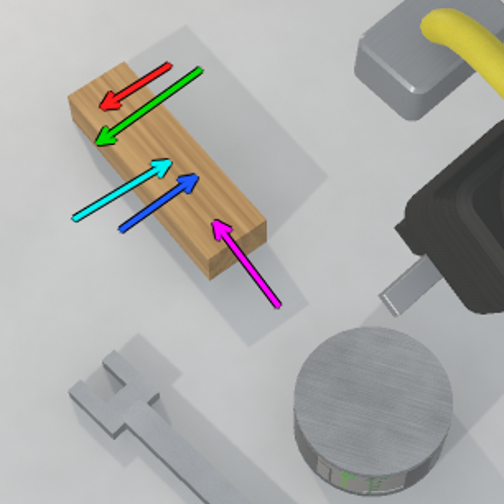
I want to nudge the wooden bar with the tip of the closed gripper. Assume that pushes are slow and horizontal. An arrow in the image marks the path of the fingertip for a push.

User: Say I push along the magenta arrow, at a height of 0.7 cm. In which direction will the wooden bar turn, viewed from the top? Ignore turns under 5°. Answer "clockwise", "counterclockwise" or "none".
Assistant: none
